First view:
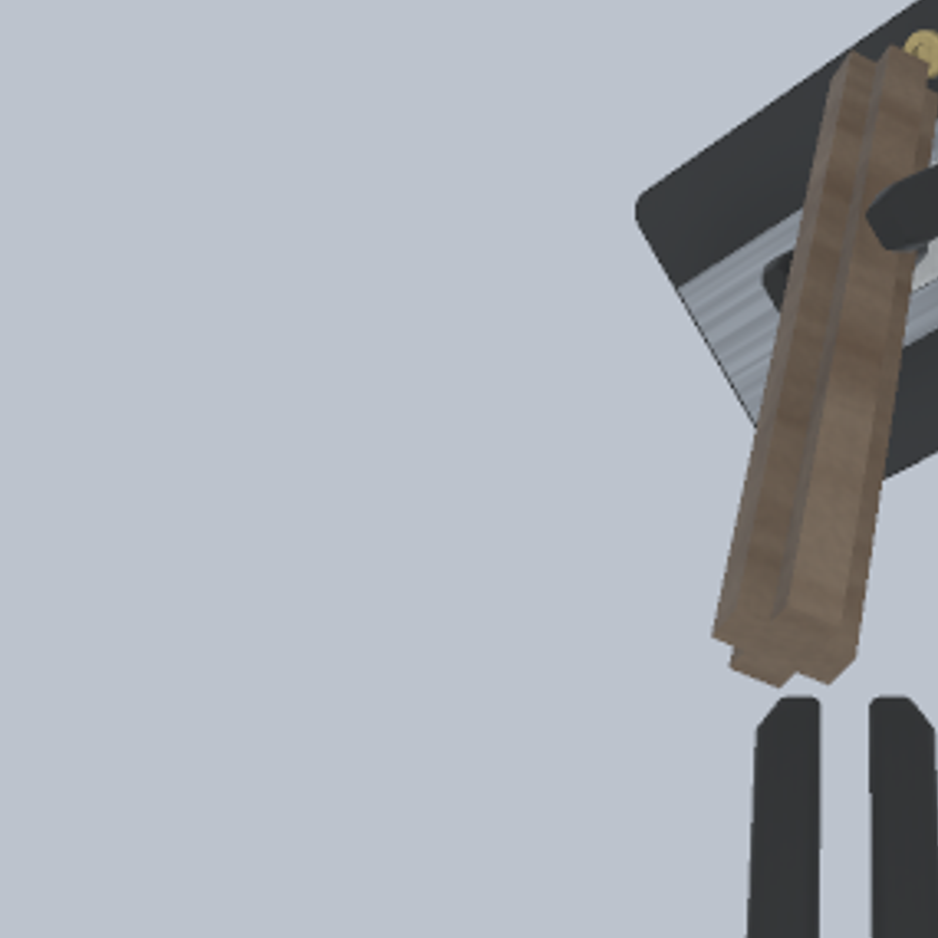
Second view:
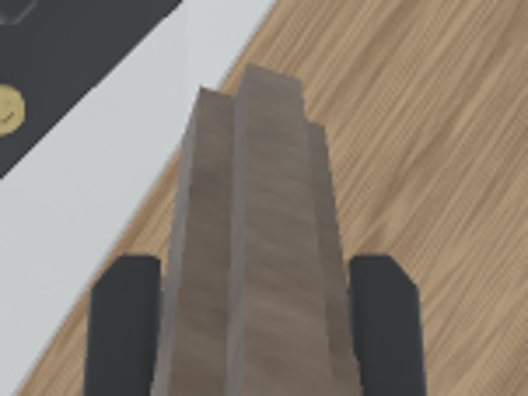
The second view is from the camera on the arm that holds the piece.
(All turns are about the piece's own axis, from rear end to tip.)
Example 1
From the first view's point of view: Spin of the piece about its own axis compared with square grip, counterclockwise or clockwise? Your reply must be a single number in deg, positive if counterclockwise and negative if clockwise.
18
